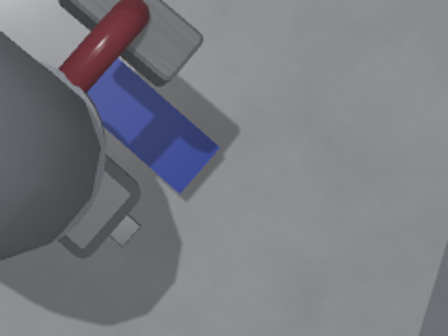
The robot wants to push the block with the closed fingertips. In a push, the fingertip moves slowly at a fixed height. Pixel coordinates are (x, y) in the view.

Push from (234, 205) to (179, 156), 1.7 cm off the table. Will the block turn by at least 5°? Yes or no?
No
